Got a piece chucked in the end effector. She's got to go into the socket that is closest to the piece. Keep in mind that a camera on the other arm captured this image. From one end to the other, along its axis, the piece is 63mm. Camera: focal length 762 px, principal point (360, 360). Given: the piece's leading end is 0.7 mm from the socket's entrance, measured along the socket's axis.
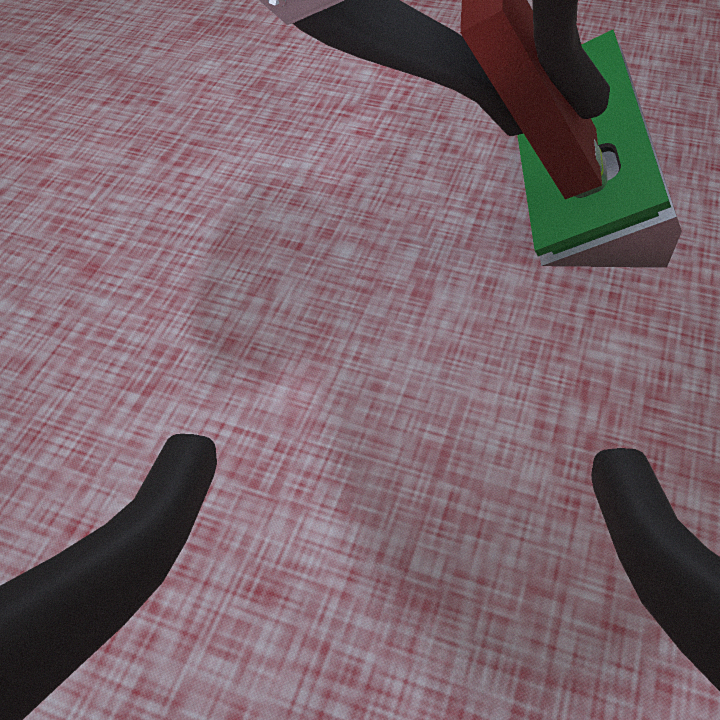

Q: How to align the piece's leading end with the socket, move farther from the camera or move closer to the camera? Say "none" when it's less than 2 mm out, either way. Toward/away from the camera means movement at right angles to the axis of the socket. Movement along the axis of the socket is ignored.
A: Farther
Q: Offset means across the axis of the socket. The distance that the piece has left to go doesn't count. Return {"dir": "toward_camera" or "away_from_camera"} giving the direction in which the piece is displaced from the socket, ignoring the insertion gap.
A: {"dir": "toward_camera"}
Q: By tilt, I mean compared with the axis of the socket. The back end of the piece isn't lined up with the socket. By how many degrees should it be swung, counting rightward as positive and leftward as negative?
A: +4°
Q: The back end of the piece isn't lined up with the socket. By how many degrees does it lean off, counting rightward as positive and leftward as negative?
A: -4°
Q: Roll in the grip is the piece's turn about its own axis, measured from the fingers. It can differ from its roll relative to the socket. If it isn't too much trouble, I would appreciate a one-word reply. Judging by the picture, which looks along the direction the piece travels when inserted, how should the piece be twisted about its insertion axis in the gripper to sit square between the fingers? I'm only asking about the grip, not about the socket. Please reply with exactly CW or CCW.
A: CW
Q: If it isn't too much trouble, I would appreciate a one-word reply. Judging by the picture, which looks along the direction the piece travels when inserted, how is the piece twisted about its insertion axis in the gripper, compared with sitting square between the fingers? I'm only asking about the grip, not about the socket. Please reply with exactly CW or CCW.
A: CCW
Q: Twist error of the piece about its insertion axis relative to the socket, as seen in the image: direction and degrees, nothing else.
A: clockwise 5°
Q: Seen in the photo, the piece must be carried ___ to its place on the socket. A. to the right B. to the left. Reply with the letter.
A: A
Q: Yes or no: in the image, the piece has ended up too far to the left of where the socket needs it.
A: Yes
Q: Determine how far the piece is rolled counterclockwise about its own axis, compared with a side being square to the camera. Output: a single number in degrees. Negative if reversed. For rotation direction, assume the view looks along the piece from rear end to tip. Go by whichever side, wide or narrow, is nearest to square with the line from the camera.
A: -16
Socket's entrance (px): (596, 164)
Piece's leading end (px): (589, 177)
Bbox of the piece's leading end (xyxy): [571, 158, 607, 197]
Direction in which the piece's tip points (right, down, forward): [0.58, 0.51, 0.64]
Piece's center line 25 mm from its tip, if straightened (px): (557, 109)
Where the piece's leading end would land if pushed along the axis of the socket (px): (590, 179)
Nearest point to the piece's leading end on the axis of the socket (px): (596, 162)
